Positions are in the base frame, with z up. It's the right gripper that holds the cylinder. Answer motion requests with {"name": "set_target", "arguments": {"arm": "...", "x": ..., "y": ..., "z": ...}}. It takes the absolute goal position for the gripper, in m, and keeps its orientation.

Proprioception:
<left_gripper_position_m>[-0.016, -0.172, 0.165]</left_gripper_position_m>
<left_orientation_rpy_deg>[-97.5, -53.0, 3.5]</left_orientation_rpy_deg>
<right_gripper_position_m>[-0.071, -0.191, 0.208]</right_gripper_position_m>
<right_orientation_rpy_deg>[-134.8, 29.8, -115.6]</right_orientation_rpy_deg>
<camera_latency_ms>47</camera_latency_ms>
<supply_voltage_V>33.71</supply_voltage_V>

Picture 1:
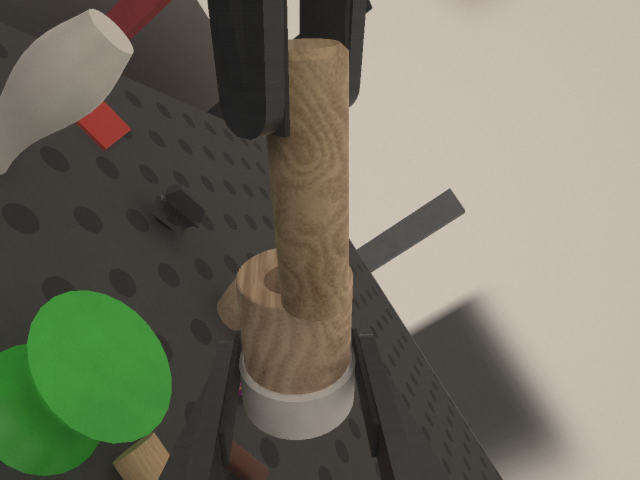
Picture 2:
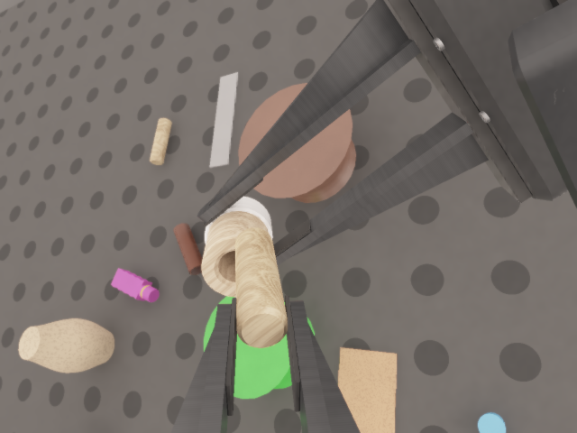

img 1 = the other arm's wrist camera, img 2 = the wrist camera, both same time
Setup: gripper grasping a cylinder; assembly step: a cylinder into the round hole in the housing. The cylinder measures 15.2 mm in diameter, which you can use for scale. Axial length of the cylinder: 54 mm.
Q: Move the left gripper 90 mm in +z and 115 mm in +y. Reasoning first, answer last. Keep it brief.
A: Now at [-0.016, -0.172, 0.165]
Move by [0.000, 0.115, 0.090]
x: -0.016 + 0.000 = -0.016
y: -0.172 + 0.115 = -0.057
z: 0.165 + 0.090 = 0.255
So: {"name": "set_target", "arguments": {"arm": "left", "x": -0.016, "y": -0.057, "z": 0.255}}
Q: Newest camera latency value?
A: 47 ms
